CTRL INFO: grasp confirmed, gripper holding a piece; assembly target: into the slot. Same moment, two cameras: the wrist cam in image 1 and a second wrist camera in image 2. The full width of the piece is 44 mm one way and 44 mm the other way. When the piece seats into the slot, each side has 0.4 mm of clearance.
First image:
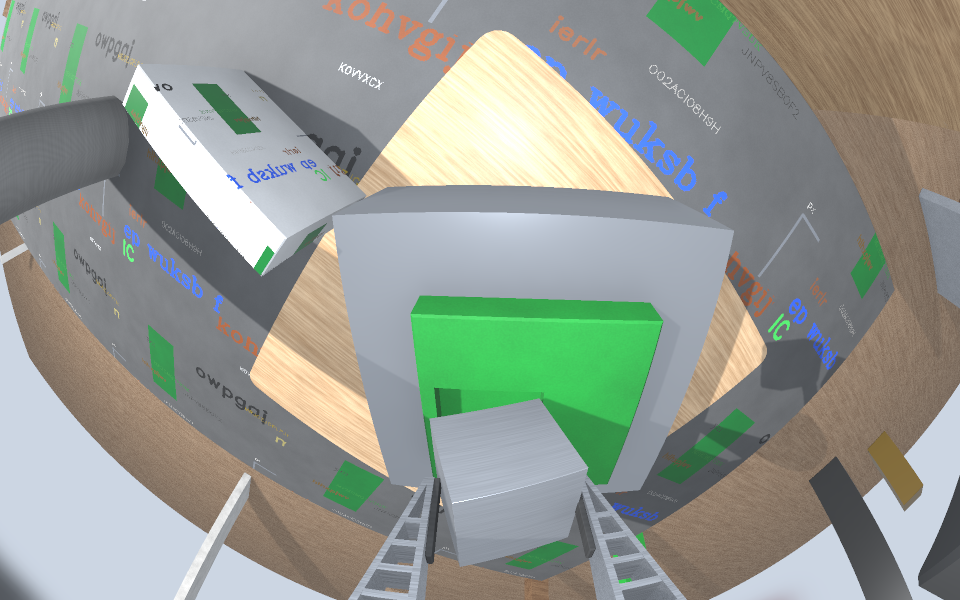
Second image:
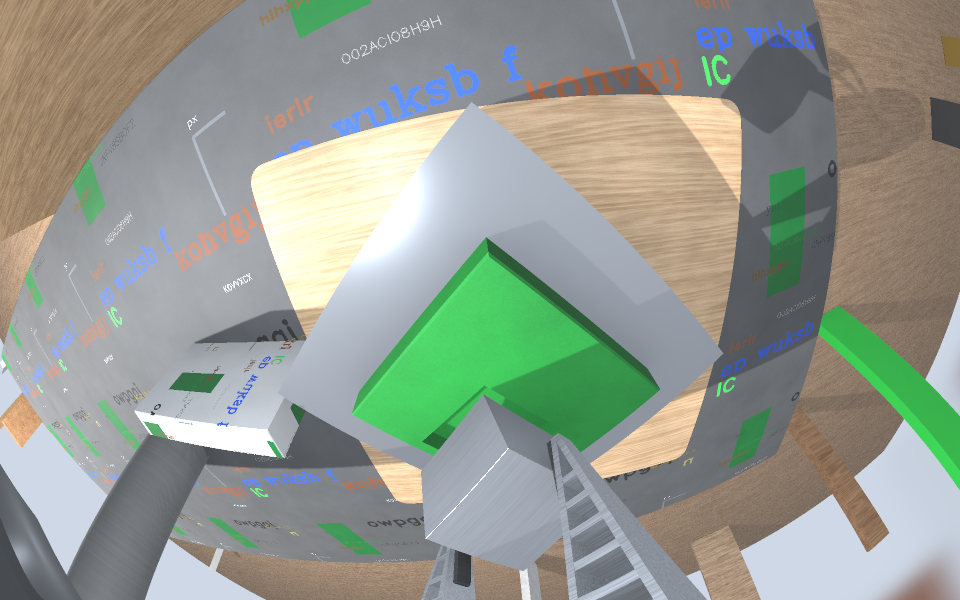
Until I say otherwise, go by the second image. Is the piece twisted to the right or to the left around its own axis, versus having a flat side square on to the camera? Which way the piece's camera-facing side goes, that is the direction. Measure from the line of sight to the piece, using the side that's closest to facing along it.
Left
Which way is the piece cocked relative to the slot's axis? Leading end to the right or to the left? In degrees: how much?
9.5 deg left
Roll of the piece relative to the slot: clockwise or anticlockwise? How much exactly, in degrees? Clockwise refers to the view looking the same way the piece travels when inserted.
0.0 deg
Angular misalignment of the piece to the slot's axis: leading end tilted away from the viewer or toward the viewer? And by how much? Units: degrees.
18.2 deg away
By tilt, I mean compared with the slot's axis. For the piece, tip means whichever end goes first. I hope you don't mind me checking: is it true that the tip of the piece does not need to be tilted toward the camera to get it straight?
No
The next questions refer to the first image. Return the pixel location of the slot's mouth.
[488, 428]
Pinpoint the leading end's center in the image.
[486, 448]
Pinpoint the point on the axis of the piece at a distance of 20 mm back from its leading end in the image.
[501, 483]
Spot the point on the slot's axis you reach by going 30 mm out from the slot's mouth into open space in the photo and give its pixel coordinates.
[483, 483]
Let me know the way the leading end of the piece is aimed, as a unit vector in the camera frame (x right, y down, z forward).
[-0.27, -0.35, 0.90]
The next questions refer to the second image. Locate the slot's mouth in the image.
[491, 436]
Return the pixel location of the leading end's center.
[492, 457]
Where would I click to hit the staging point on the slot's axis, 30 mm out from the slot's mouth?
[494, 492]
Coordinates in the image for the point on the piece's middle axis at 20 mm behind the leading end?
[503, 485]
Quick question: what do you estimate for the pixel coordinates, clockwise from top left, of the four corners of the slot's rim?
[421, 441], [484, 385], [560, 428], [496, 475]
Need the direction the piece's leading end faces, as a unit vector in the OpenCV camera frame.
[-0.17, -0.15, 0.97]
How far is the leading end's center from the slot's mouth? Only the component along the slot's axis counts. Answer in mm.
11.9 mm
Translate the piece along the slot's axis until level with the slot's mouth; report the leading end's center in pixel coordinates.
[491, 436]
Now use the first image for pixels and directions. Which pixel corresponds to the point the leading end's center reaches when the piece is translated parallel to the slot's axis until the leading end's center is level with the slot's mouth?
[488, 428]
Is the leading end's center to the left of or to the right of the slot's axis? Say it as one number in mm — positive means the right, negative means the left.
0.0
